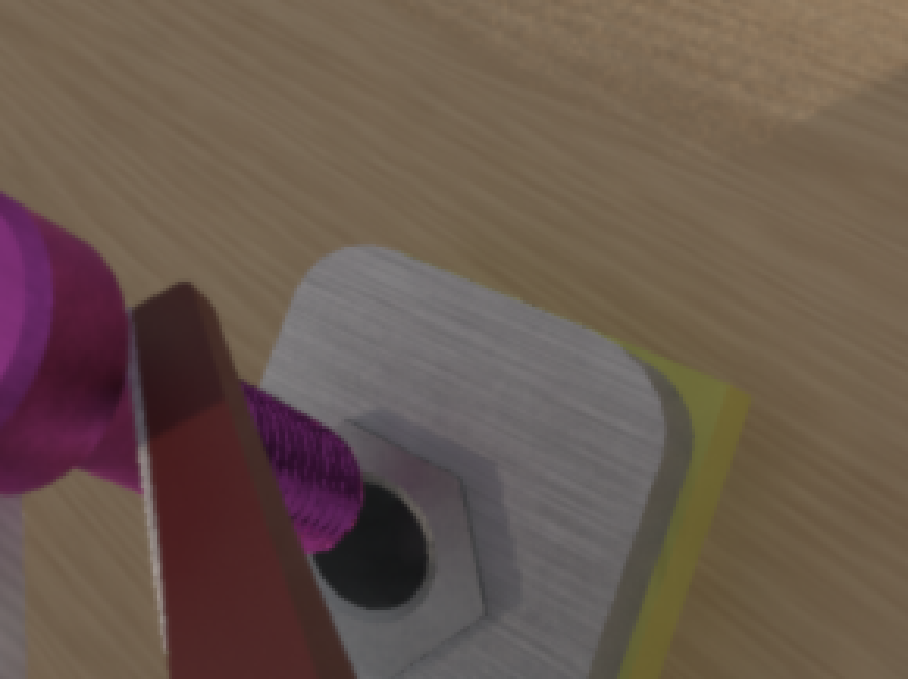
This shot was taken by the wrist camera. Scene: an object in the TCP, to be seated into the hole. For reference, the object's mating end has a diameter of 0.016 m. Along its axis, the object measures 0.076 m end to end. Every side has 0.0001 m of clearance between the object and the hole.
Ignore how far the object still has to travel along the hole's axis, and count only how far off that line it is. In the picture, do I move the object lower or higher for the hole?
Move it lower in the picture.

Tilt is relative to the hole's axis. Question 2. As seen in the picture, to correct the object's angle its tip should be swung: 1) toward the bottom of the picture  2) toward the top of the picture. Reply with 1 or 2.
2

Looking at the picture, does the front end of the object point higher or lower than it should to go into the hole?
lower

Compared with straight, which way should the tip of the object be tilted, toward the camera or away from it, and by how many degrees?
Away from the camera, 4°
